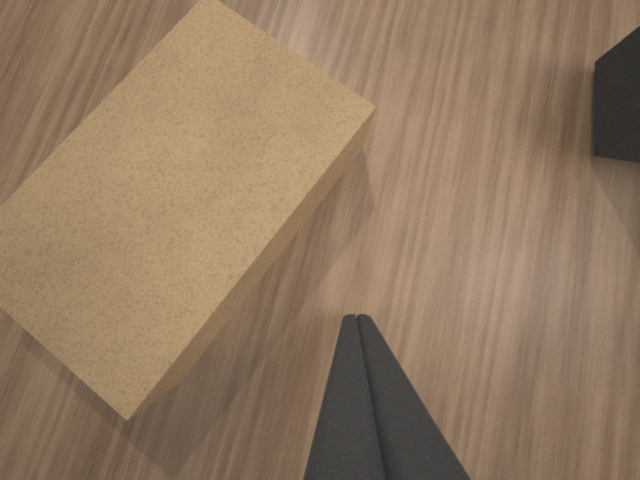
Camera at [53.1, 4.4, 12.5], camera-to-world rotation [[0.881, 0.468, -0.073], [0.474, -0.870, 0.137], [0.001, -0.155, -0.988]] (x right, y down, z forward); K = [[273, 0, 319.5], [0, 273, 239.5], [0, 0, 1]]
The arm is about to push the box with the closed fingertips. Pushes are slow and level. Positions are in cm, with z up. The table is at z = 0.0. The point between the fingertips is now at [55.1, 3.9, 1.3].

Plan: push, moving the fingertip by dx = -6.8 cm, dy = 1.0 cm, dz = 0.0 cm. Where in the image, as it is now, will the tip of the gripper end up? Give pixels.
[222, 217]

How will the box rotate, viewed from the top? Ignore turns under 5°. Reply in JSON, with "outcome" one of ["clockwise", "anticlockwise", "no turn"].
{"outcome": "no turn"}

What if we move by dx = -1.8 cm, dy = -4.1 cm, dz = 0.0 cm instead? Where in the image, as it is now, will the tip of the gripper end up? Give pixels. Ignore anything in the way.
[266, 390]

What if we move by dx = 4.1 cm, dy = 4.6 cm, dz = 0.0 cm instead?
[496, 263]

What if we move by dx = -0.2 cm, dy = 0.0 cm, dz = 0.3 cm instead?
[352, 315]
